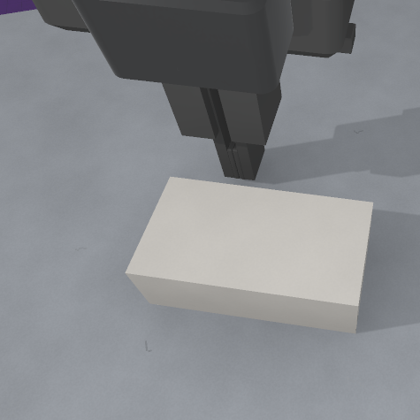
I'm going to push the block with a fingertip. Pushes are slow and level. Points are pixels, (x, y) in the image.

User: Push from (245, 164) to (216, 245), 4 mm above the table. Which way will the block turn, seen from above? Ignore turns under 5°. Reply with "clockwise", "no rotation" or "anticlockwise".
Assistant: anticlockwise
